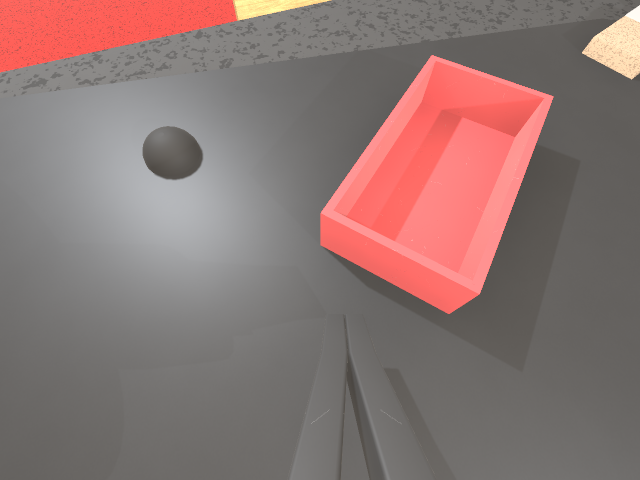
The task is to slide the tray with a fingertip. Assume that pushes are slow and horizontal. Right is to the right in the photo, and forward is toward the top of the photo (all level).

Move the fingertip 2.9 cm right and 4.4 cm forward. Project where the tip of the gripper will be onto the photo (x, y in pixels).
[401, 234]

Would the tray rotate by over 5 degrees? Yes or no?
No
